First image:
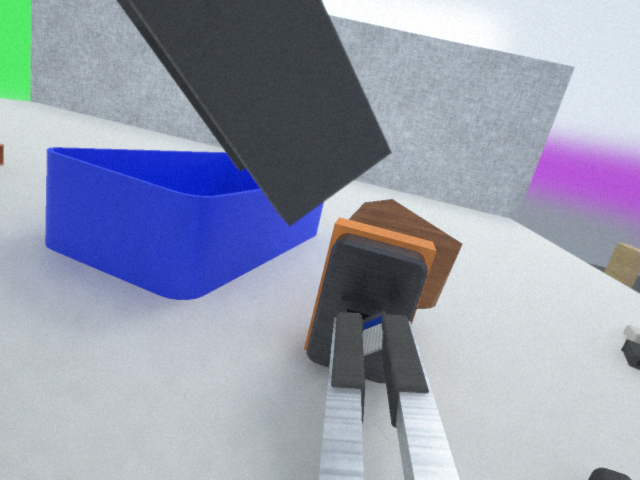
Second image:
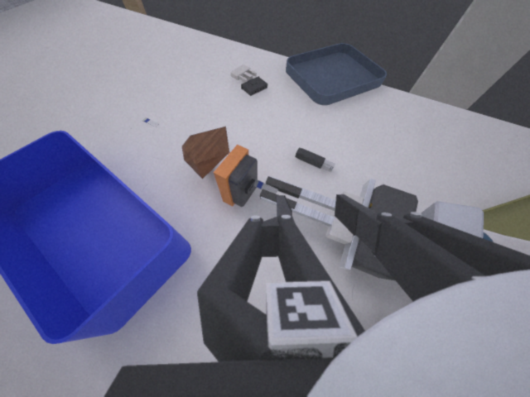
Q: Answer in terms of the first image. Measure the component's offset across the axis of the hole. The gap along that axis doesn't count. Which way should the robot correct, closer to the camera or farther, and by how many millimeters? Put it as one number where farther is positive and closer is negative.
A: +1.4 mm

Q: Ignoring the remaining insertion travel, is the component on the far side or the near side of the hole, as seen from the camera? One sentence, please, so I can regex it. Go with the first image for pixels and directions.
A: It is on the near side.

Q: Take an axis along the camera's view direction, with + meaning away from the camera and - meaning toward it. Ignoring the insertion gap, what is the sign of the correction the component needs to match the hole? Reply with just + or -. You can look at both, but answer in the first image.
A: +

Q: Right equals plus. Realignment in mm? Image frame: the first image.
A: -6.7 mm

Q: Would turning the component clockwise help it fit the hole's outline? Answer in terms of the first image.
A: Yes.

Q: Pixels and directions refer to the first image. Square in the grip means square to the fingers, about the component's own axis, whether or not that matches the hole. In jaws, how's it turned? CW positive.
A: -28.8°
